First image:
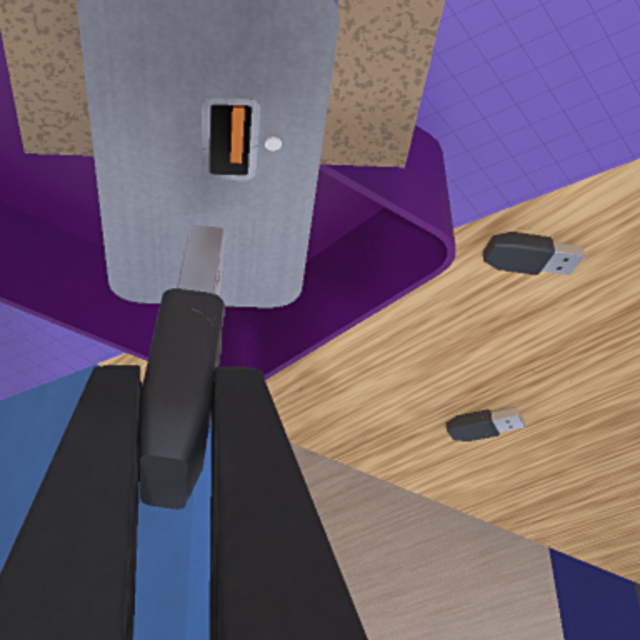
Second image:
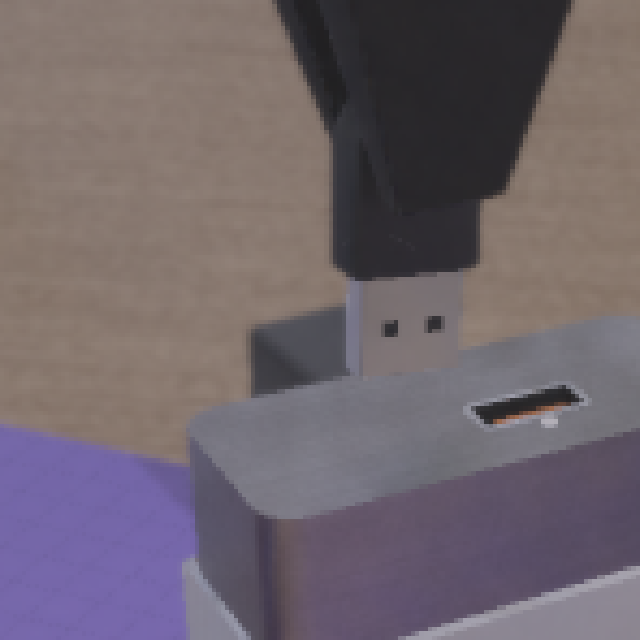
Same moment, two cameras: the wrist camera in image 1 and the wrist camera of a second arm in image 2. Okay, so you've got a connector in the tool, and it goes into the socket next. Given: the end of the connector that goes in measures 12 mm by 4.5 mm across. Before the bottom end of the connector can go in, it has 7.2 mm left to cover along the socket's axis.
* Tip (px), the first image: (205, 257)
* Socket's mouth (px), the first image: (229, 141)
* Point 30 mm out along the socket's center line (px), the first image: (222, 351)
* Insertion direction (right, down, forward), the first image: [0.03, -0.79, 0.61]
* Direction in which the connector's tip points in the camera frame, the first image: [0.13, -0.72, 0.68]
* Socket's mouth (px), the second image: (527, 405)
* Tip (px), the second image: (403, 368)
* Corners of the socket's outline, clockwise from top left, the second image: (469, 408), (565, 385), (585, 402), (488, 426)
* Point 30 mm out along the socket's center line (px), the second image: (525, 167)
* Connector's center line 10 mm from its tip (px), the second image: (405, 283)
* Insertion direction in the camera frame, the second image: [-0.06, 0.90, 0.44]
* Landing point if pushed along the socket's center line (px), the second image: (405, 424)
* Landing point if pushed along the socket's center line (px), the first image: (208, 213)
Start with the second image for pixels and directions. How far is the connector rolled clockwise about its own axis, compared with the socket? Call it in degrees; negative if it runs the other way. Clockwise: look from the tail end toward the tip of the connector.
+2
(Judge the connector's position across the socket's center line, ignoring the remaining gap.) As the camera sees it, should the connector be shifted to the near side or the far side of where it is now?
the far side
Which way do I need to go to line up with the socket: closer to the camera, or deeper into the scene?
Deeper into the scene.
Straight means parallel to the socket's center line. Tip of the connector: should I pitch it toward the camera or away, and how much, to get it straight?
Away, 7°
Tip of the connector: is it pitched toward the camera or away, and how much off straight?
Toward, 7°
